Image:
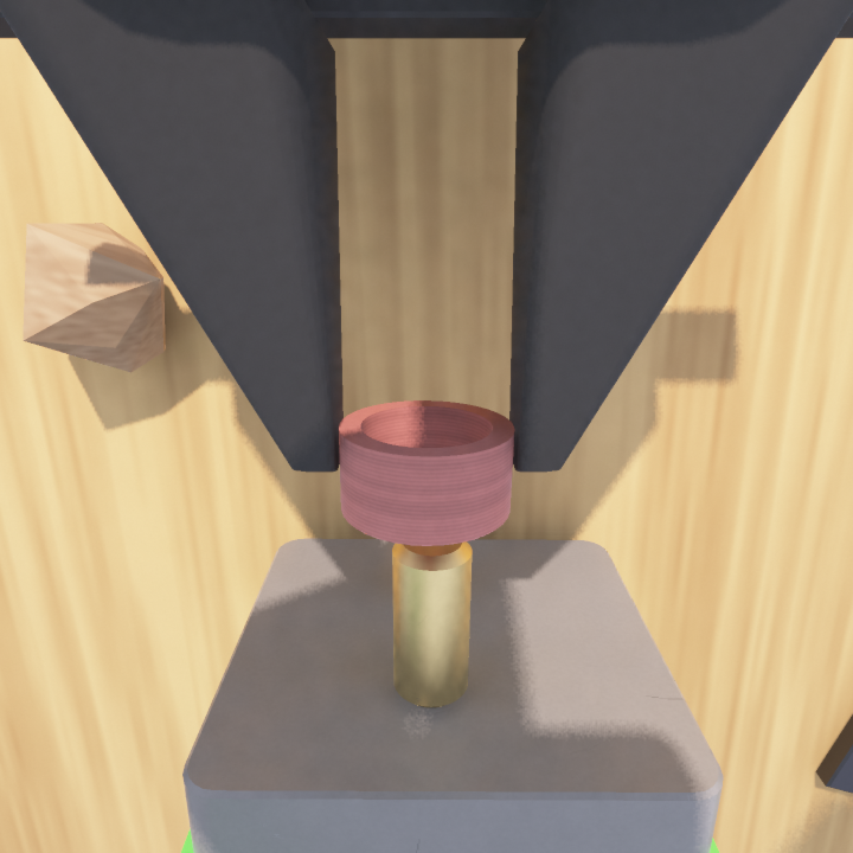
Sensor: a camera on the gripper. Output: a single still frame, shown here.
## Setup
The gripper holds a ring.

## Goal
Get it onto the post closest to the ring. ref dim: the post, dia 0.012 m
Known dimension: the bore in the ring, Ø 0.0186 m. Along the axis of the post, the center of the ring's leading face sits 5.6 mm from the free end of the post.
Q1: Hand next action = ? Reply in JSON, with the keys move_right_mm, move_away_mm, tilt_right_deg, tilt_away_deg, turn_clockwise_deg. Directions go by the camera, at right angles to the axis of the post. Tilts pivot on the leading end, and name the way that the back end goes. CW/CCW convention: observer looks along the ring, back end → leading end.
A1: {"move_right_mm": 1.0, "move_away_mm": -0.2, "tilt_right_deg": 0, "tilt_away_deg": 0, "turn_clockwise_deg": 0}
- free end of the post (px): (432, 541)
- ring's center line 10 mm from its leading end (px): (426, 442)
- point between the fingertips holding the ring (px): (426, 461)
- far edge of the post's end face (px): (432, 527)
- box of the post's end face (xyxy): [402, 527, 462, 555]
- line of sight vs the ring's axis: 65 degrees
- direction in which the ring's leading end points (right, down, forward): [-0.01, 0.95, 0.32]
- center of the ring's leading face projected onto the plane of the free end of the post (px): (425, 540)
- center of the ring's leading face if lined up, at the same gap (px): (432, 506)
